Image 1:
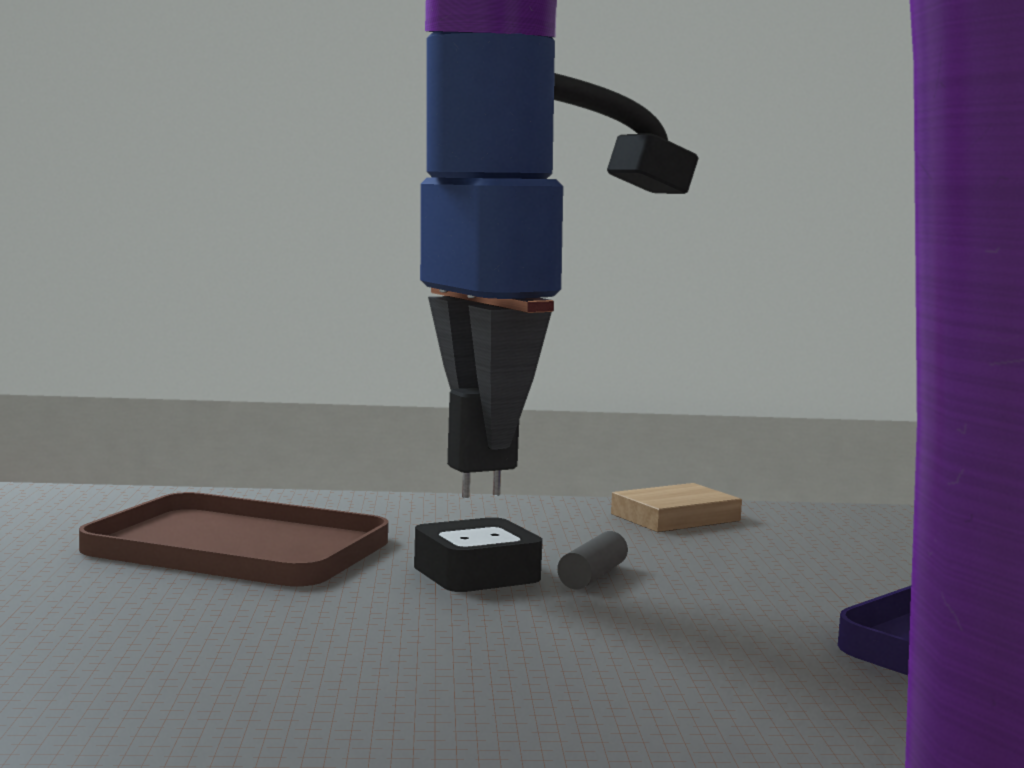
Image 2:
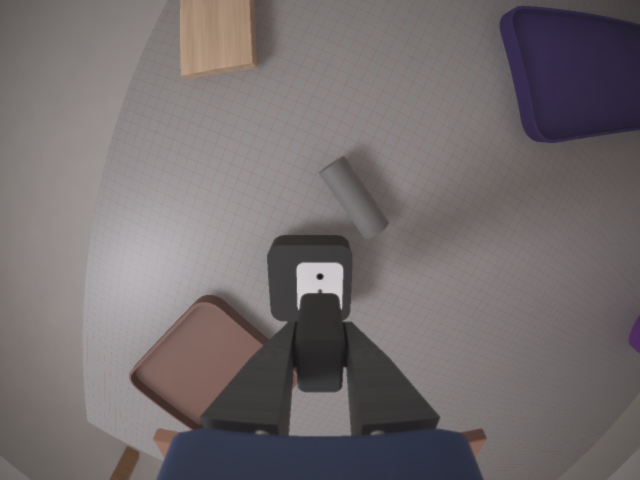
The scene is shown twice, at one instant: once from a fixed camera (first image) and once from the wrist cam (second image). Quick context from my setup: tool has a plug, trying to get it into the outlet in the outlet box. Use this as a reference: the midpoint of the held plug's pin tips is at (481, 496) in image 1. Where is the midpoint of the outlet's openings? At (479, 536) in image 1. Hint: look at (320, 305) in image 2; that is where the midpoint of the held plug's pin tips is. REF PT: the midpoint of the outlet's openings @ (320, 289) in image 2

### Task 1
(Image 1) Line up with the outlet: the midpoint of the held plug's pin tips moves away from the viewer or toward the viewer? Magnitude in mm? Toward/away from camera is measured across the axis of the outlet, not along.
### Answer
0.0 mm

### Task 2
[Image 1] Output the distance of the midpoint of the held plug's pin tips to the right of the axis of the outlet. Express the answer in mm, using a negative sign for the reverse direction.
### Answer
0.0

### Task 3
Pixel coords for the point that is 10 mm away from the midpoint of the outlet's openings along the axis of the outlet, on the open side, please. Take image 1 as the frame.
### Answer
(480, 518)

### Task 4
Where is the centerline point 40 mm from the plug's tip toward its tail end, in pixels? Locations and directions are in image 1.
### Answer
(483, 425)

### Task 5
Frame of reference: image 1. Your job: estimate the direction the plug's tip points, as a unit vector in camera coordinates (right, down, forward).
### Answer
[-0.04, 0.99, 0.15]

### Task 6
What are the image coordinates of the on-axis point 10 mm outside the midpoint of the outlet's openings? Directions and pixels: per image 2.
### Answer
(320, 296)

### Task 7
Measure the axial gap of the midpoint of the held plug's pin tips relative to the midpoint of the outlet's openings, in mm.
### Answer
22.8 mm

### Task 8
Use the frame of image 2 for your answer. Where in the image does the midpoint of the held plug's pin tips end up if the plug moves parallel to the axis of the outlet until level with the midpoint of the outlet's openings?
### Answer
(320, 289)

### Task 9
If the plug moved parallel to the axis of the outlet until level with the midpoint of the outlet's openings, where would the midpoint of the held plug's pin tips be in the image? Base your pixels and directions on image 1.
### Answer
(479, 536)
